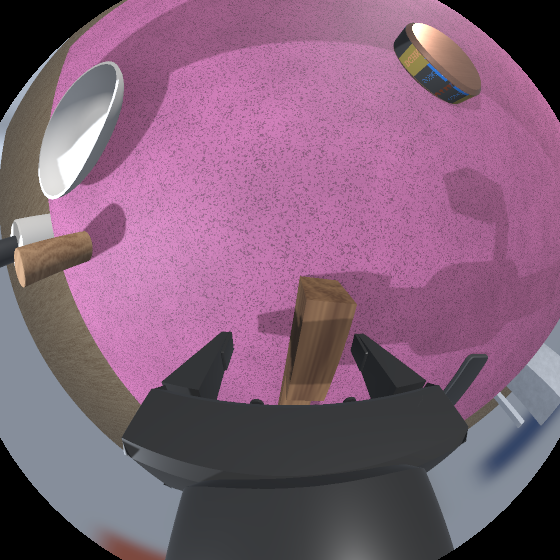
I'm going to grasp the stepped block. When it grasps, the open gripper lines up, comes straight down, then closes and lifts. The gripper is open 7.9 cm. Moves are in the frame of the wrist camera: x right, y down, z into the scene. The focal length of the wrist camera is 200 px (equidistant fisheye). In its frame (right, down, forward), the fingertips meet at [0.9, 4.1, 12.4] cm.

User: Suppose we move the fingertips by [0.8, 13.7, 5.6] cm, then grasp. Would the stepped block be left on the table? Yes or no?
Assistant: Yes

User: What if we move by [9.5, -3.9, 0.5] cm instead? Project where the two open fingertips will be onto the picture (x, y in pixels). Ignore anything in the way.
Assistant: [373, 281] and [448, 283]
